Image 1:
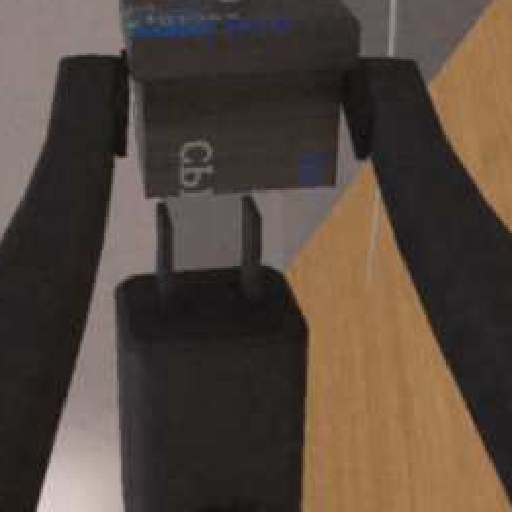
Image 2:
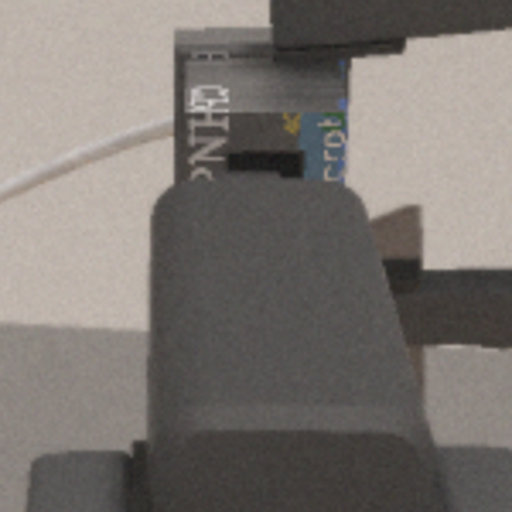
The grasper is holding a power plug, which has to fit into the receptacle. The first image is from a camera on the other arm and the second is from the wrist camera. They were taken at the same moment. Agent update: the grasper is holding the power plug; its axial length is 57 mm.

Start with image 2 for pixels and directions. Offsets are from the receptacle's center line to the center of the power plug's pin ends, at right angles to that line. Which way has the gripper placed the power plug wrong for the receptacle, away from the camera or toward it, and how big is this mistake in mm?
Toward the camera, 3 mm.

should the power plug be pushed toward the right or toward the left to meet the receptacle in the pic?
toward the right

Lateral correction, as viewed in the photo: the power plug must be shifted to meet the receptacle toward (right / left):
Right

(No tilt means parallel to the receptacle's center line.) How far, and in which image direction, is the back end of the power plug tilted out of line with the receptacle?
3° to the right
